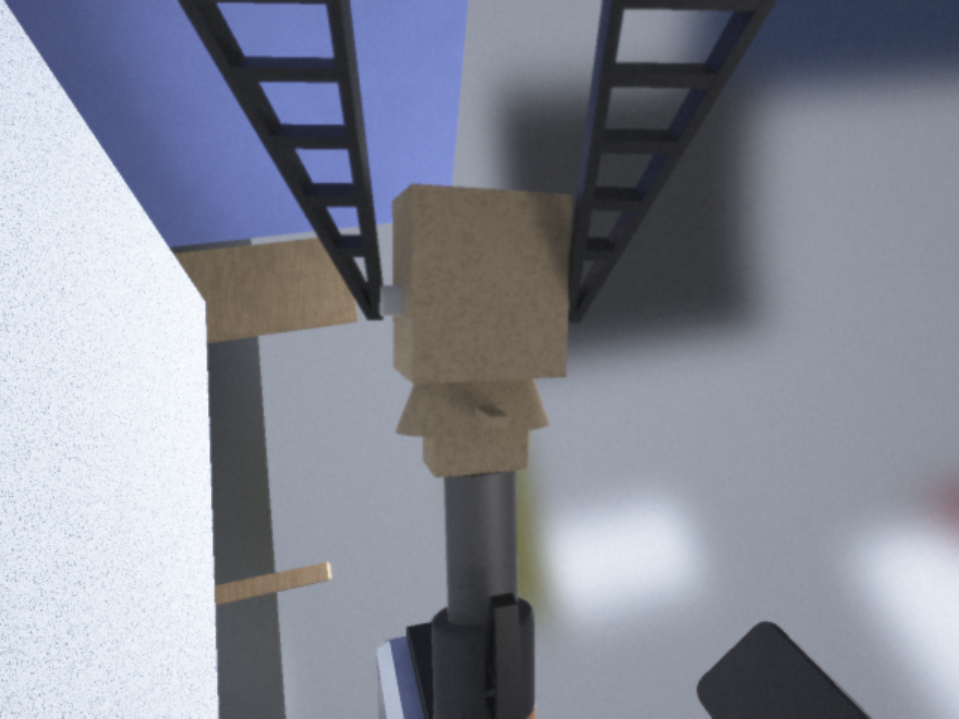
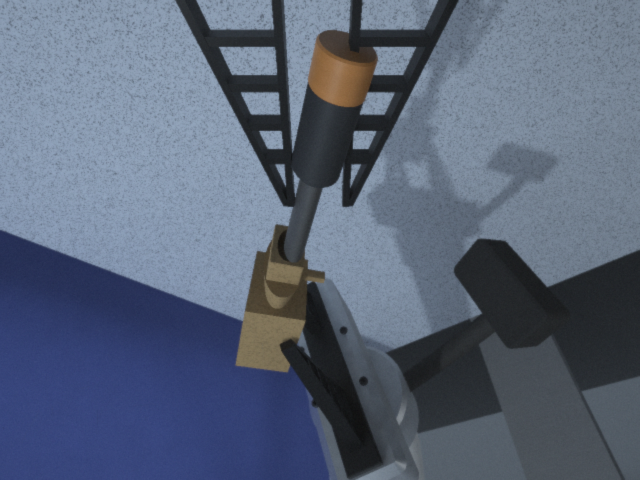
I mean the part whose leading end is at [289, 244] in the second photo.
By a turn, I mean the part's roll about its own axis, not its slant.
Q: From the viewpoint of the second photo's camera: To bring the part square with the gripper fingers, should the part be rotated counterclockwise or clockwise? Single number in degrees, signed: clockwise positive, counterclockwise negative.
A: -18

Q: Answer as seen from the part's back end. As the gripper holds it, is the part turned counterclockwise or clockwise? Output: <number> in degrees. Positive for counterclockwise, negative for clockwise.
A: 18

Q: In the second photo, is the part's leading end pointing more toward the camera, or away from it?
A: toward
